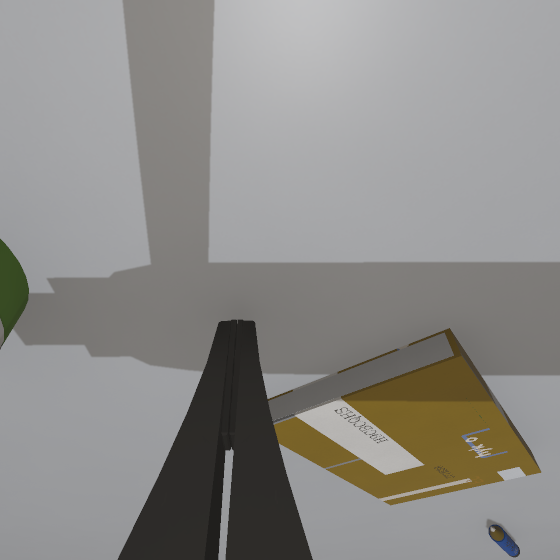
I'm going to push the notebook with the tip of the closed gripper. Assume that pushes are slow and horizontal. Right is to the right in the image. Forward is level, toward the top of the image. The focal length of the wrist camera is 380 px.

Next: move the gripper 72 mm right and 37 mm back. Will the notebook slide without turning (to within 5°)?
No

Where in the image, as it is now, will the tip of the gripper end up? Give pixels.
[433, 386]

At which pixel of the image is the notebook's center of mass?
[411, 441]

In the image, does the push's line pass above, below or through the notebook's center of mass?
Above it

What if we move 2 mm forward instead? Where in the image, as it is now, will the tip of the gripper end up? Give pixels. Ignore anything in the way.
[237, 323]

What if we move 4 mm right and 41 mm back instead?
[255, 395]
